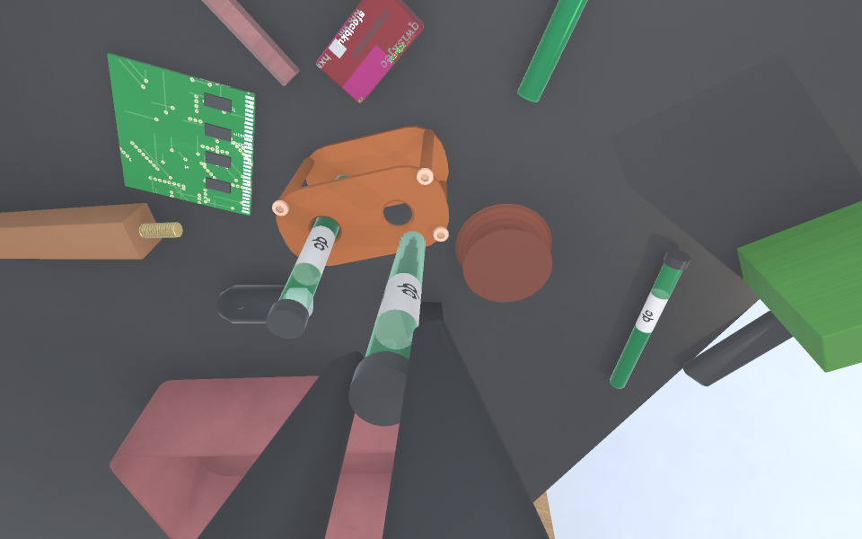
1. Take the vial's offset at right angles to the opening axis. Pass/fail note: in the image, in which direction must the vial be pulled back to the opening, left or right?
Left
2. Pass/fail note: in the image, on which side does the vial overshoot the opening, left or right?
Right
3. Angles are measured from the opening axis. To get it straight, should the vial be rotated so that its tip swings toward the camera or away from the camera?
Toward the camera
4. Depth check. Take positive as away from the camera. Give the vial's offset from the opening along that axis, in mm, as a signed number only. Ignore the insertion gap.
+4.7
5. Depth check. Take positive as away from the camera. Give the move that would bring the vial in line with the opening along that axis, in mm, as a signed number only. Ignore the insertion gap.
-4.7
